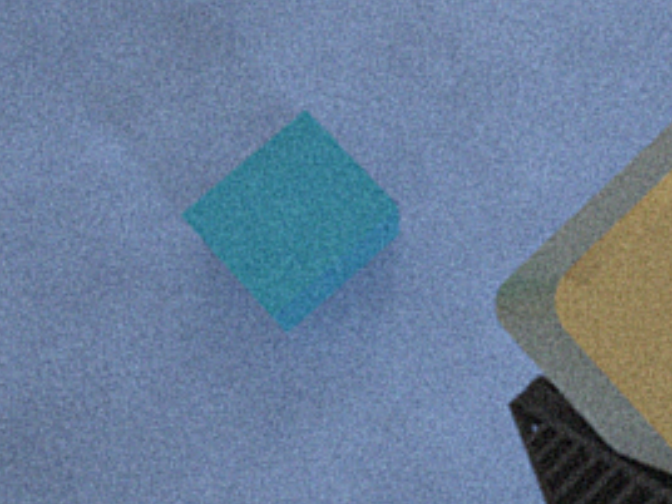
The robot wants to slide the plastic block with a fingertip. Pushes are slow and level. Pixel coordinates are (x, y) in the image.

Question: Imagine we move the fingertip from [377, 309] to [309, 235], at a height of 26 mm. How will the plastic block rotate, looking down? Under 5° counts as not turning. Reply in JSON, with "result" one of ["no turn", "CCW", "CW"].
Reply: {"result": "no turn"}
